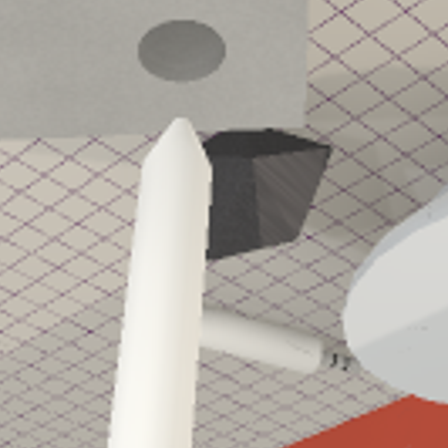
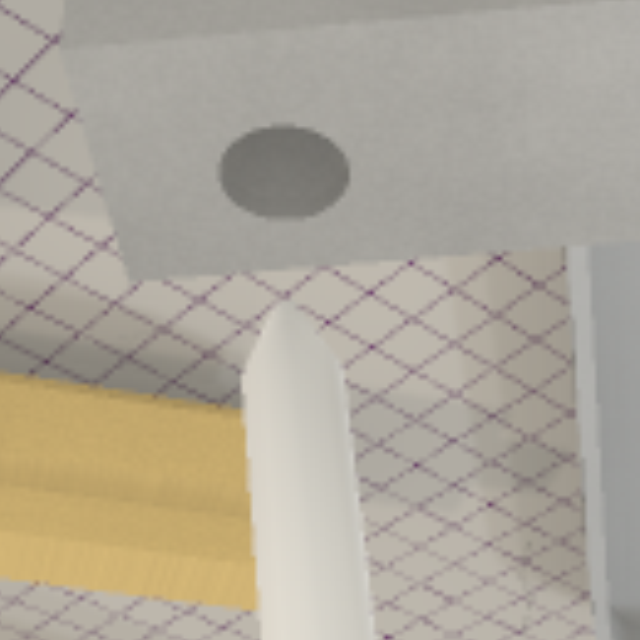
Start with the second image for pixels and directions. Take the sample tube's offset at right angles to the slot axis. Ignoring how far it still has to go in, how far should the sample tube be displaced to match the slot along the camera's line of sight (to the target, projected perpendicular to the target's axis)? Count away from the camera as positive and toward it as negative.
-1.8 mm
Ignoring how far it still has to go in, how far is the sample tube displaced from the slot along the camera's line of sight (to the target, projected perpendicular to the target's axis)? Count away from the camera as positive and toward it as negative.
+1.8 mm
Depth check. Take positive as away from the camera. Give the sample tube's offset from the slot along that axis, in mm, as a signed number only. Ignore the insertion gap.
+1.8
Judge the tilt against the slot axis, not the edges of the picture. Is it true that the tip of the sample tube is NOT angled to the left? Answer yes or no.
no
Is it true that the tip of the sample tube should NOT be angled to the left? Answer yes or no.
yes
